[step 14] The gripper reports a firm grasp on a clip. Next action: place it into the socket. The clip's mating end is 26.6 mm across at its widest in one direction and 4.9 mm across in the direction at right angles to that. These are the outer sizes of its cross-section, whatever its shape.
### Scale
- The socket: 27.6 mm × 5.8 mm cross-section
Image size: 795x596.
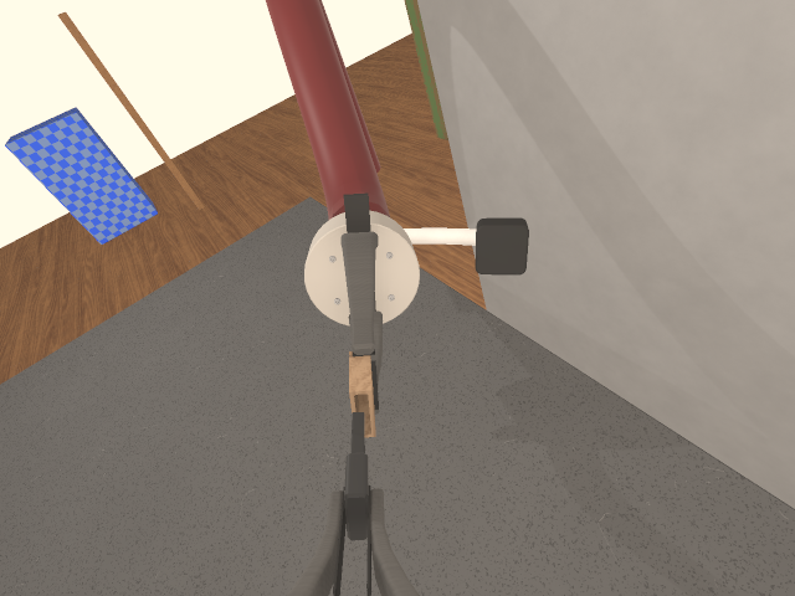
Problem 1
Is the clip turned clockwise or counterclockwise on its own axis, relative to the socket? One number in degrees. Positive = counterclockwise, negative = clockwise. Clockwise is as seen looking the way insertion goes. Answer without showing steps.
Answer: -3
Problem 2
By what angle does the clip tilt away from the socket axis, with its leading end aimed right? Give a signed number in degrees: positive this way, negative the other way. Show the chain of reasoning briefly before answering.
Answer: Leading end at (358, 431)
30 mm back along its center line: (357, 500)
If it were straight, that would be at (360, 501)
The difference has a component of 2.7 px left
At about 2.8 px/mm, that's 2.7 / 2.8 = 1.0 mm
Its rear end leans asin(1.0 / 30) = 2° that way, so its leading end points right
=> 2
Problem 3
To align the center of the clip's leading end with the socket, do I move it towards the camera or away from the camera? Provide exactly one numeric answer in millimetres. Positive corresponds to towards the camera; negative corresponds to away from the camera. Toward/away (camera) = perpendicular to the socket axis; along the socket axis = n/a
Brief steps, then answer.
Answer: Leading end at (358, 431), socket at (363, 415)
Gap along the axis ≈ 8.6 mm
Pushed straight in, it lands at (358, 414)
Its miss has a component of 1.3 px towards the camera
Scale that way ≈ 1.49 px/mm
Offset = 1.3 / 1.49 = 0.9 mm
=> -0.9
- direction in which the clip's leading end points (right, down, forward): [-0.06, -0.57, 0.82]
